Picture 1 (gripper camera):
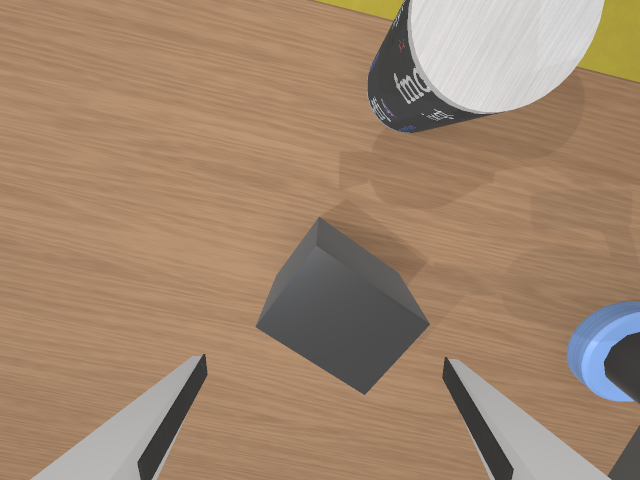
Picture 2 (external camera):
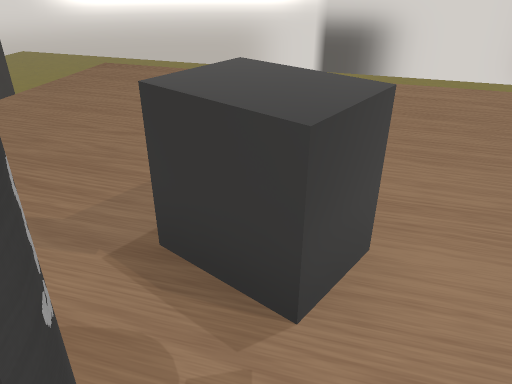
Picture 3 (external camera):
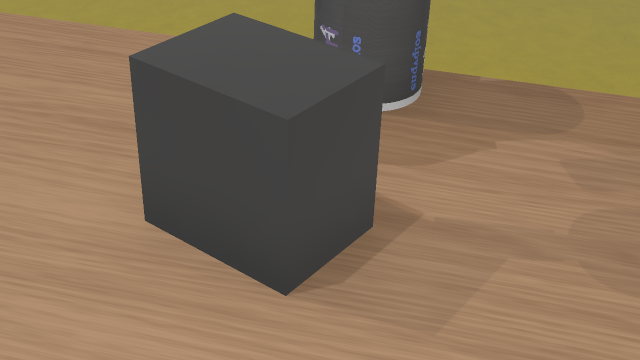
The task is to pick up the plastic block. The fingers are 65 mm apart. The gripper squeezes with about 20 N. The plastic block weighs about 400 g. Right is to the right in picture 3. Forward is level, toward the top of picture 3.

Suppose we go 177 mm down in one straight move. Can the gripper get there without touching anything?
No.
